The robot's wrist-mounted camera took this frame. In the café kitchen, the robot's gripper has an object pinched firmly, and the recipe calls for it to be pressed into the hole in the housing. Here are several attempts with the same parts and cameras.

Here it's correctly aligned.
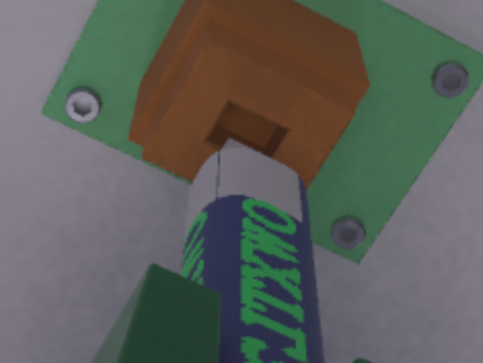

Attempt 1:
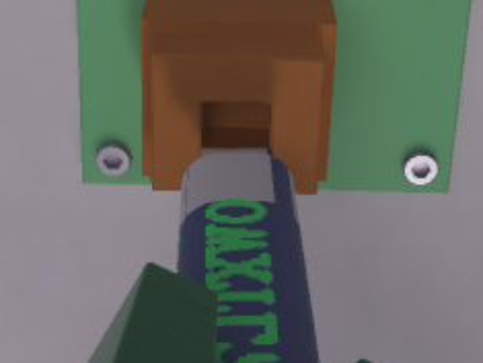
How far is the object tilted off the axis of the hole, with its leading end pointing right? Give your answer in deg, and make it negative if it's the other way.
-2
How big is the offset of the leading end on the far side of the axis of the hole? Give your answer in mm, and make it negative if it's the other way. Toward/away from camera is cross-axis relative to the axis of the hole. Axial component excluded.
3.1
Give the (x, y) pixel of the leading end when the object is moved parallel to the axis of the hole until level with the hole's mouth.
[236, 147]
